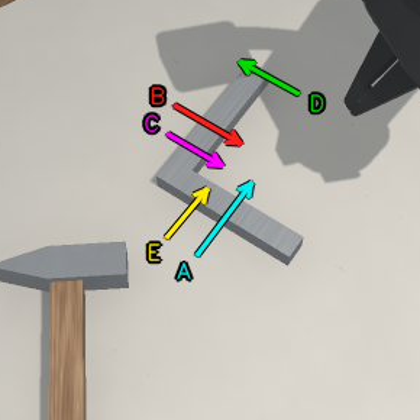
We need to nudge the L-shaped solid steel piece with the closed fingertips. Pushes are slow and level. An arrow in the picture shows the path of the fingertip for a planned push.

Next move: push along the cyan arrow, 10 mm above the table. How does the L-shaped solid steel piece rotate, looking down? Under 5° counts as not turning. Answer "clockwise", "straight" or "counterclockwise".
counterclockwise

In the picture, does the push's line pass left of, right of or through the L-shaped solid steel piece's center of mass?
Right of it

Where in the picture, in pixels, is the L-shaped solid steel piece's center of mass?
(225, 165)

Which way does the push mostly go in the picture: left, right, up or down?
up

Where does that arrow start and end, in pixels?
From (197, 254) to (251, 183)
